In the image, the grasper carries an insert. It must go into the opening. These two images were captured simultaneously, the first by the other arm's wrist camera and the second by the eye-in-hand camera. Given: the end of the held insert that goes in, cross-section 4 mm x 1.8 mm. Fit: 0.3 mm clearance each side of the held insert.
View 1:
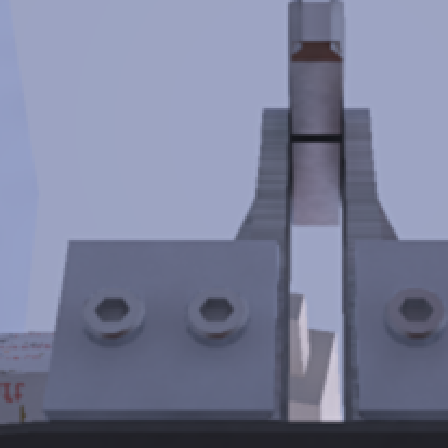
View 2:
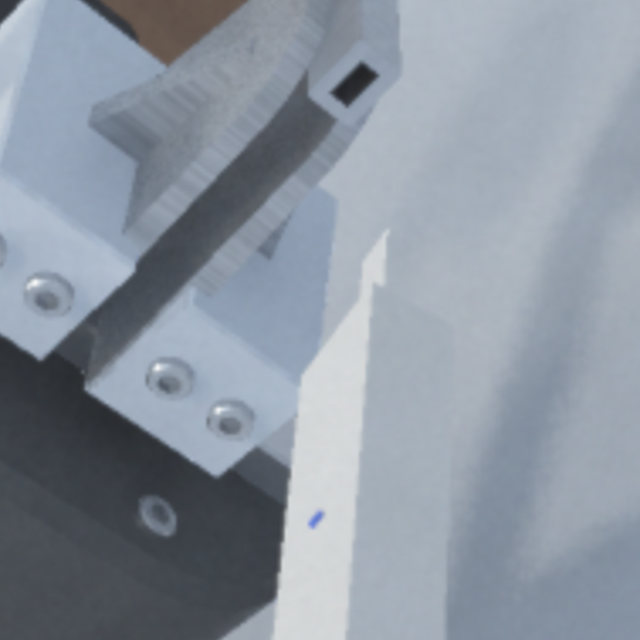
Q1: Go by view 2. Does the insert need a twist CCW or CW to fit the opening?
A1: It needs an 11° twist CW.

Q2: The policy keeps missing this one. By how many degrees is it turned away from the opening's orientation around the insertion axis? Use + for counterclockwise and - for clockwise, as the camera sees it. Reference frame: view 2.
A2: 11°

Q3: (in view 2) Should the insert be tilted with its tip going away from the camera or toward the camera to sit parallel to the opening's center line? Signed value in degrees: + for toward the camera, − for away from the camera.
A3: 0

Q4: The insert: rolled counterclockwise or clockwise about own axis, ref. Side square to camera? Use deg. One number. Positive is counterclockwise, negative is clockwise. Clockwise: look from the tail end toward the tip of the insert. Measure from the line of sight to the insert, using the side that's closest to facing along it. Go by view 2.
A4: -28

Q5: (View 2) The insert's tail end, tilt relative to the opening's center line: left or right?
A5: left

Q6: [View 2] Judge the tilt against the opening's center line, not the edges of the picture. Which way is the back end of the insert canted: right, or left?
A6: It's canted left.

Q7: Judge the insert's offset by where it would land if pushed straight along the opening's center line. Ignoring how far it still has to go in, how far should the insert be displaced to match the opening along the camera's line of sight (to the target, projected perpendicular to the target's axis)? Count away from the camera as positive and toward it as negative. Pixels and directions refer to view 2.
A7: -1 mm

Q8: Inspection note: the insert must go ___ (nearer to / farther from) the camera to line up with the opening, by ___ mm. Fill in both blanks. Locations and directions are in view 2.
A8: Nearer to, 1 mm

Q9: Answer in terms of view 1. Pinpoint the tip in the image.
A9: [294, 306]

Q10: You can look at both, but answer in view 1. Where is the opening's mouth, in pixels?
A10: [316, 197]

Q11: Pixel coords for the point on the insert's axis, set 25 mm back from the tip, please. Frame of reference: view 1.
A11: [303, 402]

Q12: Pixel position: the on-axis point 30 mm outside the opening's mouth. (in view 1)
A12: [316, 329]

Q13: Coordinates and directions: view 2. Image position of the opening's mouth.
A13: [354, 84]

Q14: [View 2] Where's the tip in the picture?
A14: [384, 249]

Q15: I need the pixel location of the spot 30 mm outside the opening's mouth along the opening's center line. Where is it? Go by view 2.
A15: [357, 269]

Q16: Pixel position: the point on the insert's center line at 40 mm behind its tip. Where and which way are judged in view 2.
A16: [362, 563]

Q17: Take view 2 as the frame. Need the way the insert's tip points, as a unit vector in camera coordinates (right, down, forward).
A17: [0.04, -0.73, 0.69]

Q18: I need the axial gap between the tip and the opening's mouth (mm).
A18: 25 mm

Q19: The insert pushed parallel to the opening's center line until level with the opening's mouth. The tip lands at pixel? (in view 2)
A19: [379, 98]

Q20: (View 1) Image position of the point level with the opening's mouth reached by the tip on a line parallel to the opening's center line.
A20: [291, 194]

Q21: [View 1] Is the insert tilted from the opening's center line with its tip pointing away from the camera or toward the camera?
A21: away

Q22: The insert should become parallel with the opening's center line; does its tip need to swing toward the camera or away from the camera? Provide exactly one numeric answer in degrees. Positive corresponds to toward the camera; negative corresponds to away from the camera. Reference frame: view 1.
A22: 2
